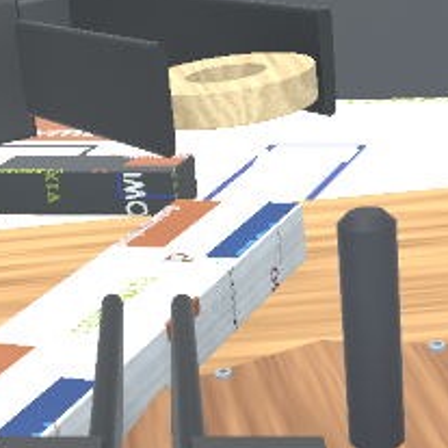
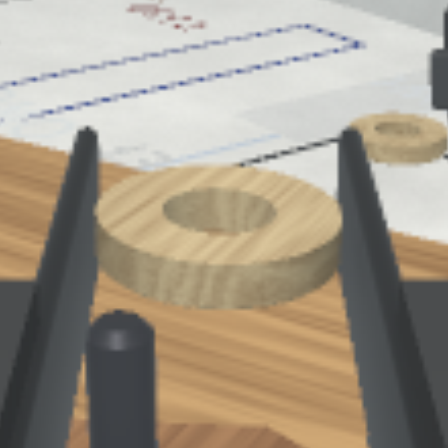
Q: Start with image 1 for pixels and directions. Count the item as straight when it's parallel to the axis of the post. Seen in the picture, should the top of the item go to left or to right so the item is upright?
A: right
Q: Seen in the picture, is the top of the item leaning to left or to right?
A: left
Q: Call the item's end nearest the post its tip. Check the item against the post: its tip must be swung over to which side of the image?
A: Left
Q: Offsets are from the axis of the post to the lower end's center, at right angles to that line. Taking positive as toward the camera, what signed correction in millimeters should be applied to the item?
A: +6.8 mm
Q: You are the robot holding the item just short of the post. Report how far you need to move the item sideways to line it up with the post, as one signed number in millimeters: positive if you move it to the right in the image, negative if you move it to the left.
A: +23.1 mm
